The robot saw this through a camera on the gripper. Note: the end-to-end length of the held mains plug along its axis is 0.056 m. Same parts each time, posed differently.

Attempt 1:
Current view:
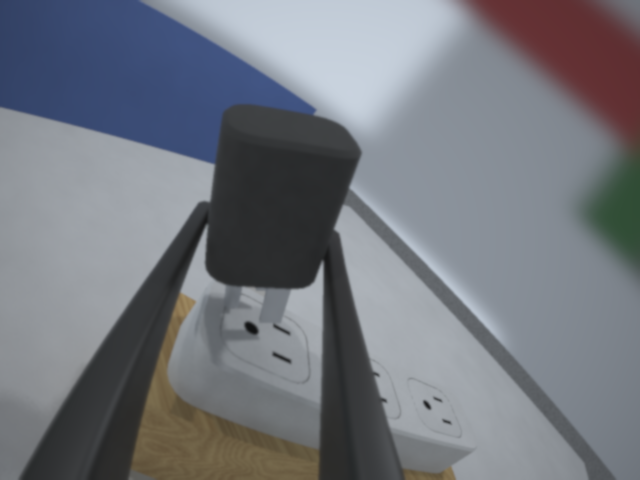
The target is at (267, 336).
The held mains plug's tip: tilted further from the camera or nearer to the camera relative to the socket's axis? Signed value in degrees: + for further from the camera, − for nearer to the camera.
19
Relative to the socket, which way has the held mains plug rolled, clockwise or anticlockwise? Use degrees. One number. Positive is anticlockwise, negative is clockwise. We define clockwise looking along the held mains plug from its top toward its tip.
12
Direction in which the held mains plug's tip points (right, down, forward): [-0.27, 0.78, 0.57]
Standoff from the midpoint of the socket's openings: 4 mm

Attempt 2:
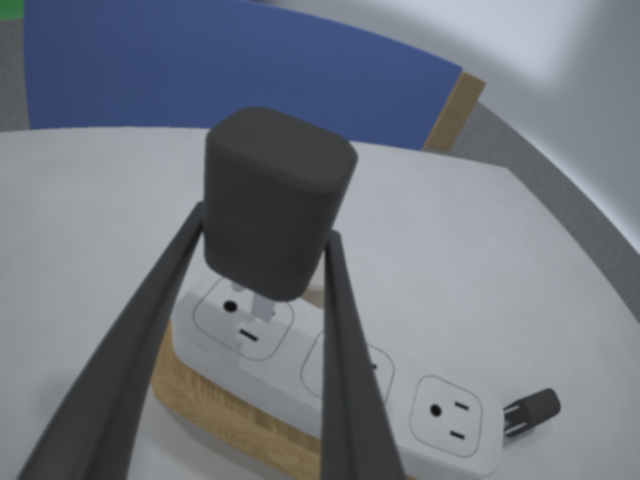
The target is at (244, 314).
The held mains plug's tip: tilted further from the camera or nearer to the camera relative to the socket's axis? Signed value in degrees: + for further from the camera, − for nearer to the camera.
5
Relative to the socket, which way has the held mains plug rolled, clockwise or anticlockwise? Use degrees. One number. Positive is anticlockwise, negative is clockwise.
3
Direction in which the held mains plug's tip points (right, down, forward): [-0.24, 0.66, 0.71]
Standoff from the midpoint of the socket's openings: 14 mm

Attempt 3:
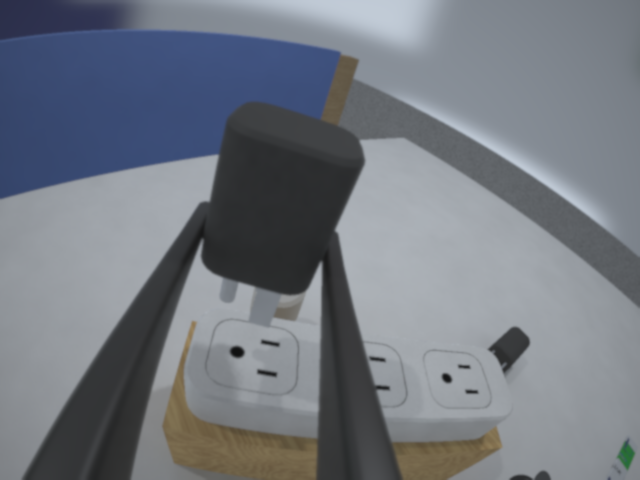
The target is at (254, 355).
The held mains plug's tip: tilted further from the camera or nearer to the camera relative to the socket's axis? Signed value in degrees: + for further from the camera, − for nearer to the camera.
0
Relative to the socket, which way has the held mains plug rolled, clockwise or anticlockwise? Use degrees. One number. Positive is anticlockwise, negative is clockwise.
-2
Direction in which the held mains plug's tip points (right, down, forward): [-0.33, 0.76, 0.56]
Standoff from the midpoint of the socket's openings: 23 mm

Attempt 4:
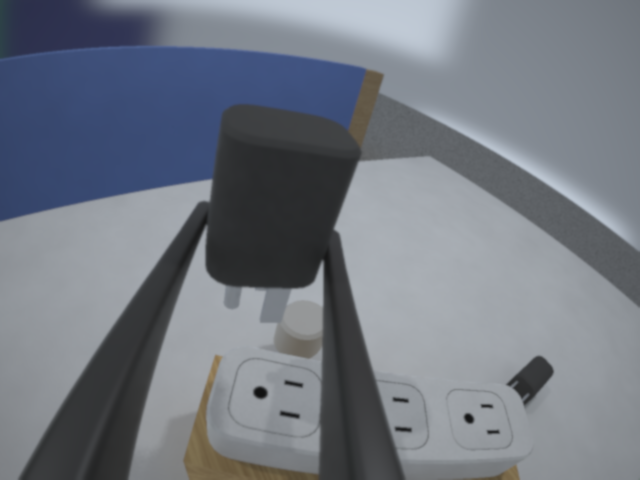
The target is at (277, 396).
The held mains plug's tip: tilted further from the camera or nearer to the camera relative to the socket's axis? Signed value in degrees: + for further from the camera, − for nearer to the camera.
1
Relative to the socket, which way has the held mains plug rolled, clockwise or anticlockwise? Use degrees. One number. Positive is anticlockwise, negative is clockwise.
18
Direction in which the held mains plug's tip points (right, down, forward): [-0.27, 0.78, 0.57]
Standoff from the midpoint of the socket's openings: 30 mm

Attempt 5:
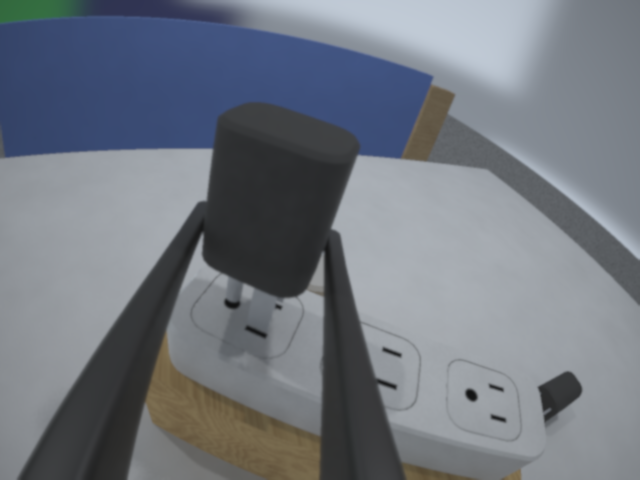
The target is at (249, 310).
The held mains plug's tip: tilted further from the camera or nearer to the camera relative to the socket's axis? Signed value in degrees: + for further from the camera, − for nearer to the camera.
0
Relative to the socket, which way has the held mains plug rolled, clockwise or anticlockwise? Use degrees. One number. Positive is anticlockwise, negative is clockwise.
0
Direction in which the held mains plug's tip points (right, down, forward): [-0.27, 0.78, 0.57]
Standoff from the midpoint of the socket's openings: 3 mm

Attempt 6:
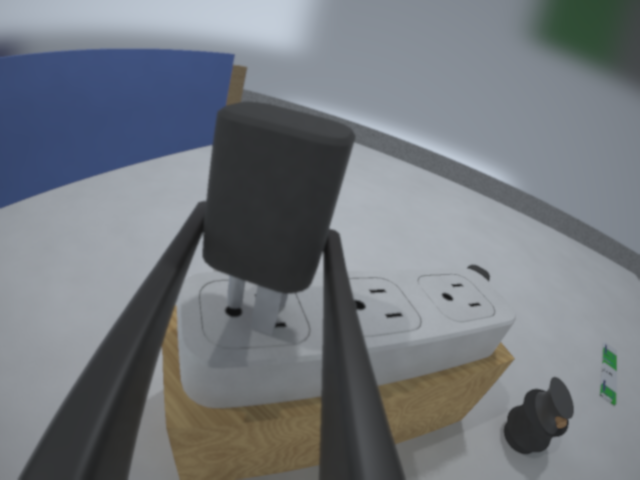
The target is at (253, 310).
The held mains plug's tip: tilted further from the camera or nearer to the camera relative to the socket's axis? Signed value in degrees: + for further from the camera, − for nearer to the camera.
0
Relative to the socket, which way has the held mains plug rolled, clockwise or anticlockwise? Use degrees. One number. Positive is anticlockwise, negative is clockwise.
-31
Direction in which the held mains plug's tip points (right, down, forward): [-0.24, 0.84, 0.48]
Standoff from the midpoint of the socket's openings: 0 mm

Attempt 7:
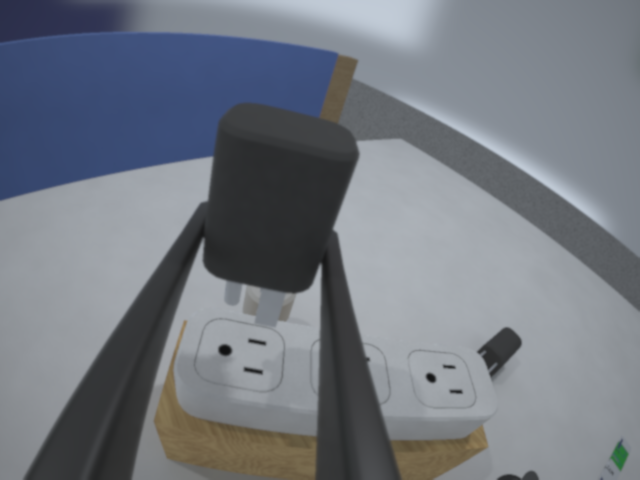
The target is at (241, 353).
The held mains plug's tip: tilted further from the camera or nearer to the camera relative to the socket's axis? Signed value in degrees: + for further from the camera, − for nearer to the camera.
0
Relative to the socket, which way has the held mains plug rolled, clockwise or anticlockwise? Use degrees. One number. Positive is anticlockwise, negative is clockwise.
0
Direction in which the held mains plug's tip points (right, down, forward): [-0.27, 0.78, 0.57]
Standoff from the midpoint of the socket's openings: 27 mm

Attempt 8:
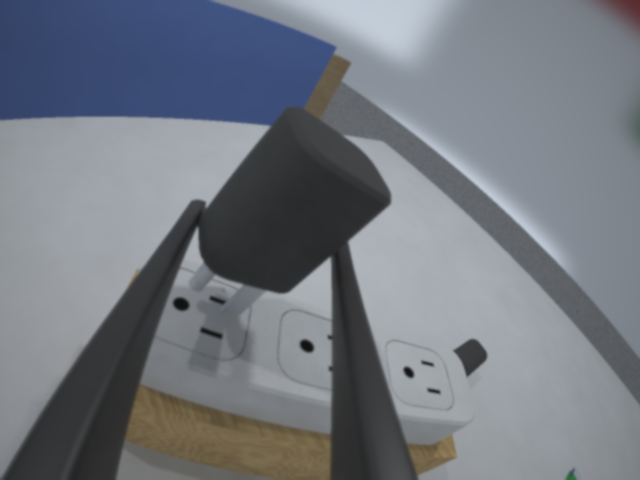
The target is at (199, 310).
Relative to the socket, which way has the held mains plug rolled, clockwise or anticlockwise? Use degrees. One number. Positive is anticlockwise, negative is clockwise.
20
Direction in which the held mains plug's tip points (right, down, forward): [-0.66, 0.61, 0.45]
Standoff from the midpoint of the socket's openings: 5 mm
